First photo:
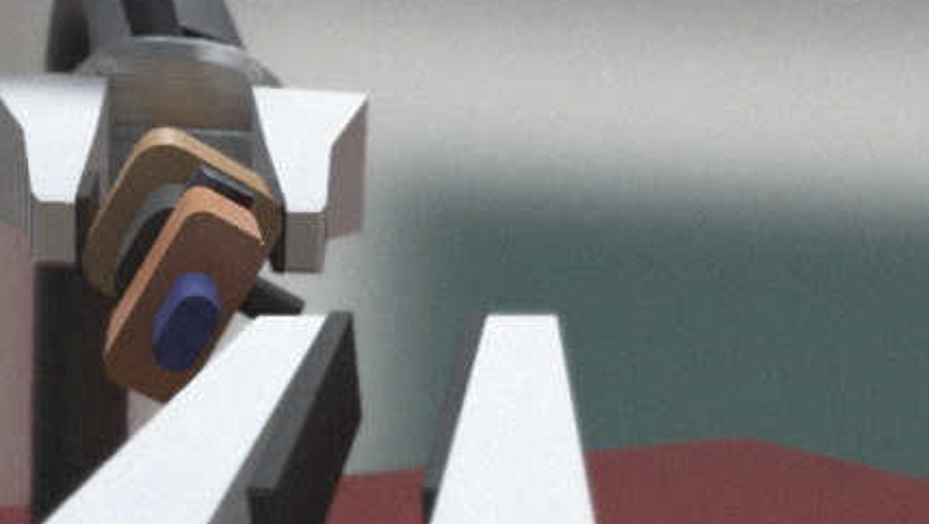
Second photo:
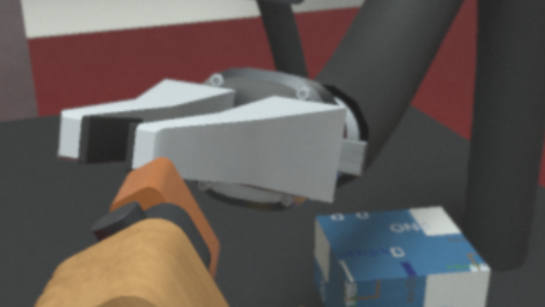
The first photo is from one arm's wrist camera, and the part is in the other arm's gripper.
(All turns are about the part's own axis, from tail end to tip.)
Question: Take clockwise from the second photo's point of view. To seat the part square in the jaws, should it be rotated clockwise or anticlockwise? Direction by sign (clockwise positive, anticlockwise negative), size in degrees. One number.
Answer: +27.8

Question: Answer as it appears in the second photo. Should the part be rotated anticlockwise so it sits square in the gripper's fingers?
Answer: No
